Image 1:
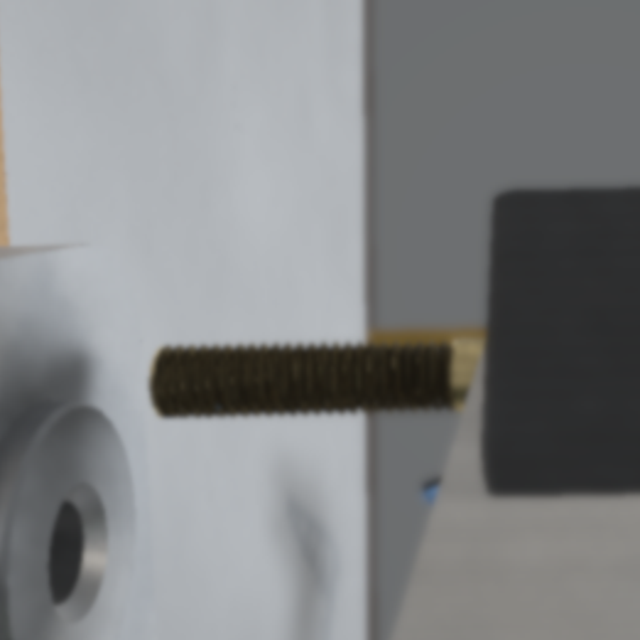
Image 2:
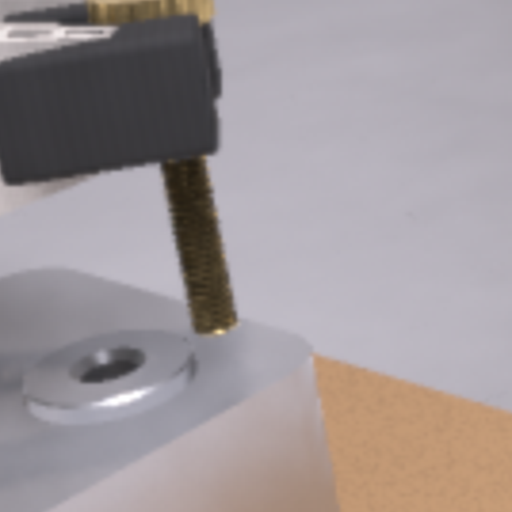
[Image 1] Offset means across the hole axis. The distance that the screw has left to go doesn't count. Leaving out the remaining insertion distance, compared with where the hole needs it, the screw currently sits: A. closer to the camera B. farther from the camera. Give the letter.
B
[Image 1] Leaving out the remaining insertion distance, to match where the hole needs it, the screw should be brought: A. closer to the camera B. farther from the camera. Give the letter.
A
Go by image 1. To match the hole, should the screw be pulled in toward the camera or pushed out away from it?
Pulled in
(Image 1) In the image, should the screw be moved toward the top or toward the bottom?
Bottom
